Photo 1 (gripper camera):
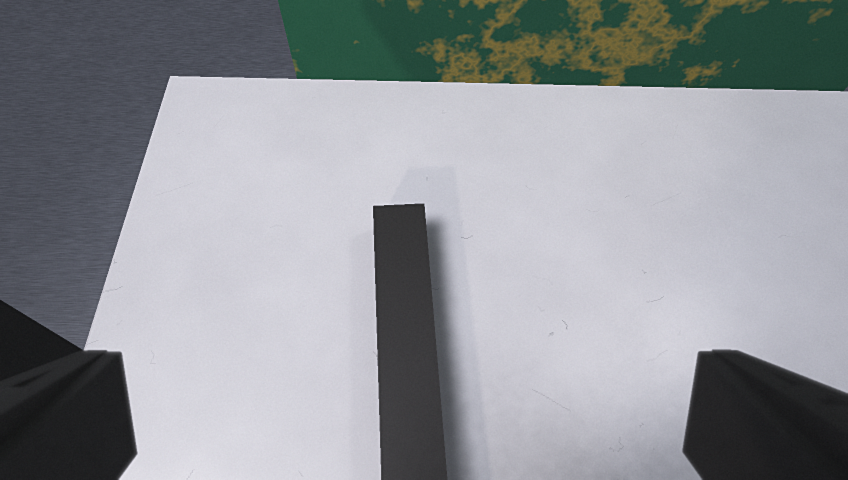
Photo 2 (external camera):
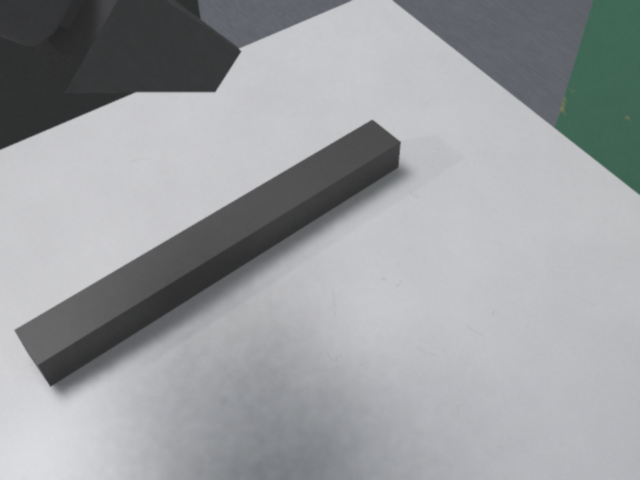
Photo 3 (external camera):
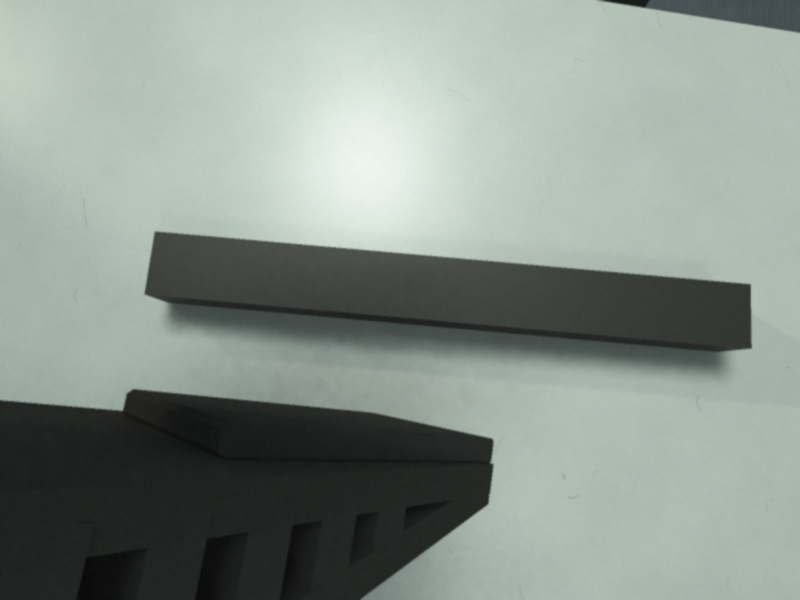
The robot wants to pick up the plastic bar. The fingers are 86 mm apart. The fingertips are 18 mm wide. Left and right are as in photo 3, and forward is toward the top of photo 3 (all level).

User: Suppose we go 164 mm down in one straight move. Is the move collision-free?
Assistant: No.
